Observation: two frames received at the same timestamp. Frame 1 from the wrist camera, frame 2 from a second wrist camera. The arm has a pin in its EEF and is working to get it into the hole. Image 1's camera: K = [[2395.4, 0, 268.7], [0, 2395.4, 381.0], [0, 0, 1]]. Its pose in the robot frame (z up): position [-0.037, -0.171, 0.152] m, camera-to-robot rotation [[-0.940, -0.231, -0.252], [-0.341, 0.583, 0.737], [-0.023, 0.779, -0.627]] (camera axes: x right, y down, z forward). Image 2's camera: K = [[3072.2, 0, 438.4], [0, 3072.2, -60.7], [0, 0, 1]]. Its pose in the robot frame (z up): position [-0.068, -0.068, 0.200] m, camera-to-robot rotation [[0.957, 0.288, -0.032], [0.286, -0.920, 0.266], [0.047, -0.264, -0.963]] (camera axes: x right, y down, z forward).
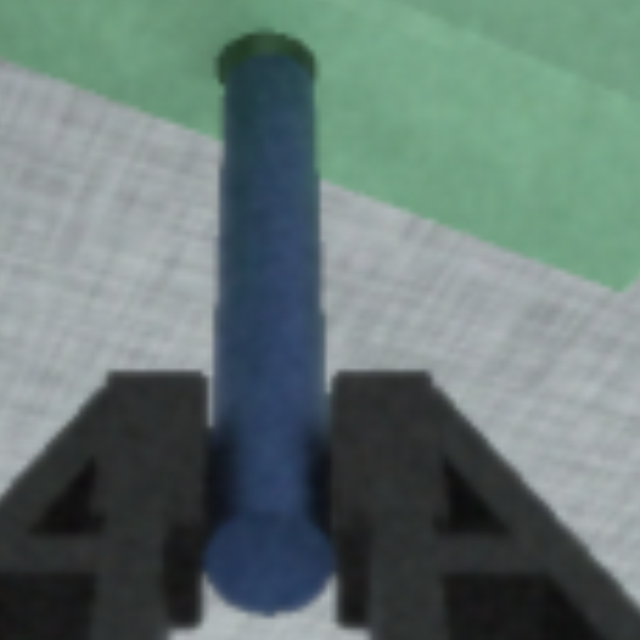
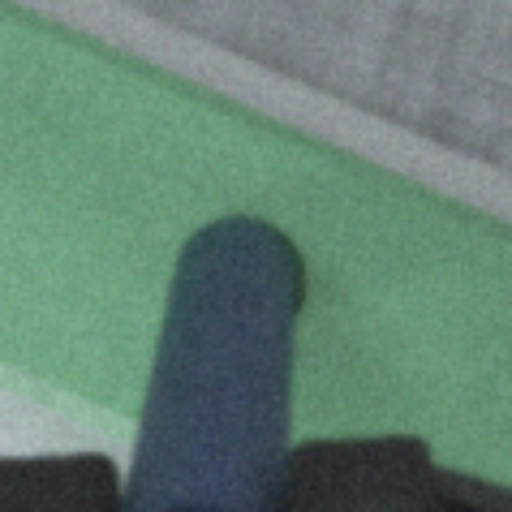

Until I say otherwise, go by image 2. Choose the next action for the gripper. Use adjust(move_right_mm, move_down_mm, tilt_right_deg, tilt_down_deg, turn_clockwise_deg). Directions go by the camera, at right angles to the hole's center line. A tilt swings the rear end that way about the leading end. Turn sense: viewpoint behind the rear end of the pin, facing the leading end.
adjust(0.3, -0.3, 0, -20, 0)
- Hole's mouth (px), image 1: [266, 69]
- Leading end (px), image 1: [269, 96]
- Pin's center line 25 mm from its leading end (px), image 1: [269, 238]
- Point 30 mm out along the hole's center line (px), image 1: [257, 349]
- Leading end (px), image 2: [234, 277]
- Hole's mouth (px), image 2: [239, 282]
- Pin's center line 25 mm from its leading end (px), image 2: [223, 368]
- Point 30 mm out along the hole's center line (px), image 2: [230, 194]
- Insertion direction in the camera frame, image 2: [-0.05, 0.26, 0.96]
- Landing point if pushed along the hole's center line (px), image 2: [235, 286]
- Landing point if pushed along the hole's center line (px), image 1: [270, 67]

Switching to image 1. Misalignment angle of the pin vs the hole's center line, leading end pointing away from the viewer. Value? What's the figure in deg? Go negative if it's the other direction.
20

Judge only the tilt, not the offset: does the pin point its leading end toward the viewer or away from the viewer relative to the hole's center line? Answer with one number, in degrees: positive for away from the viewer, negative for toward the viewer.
20
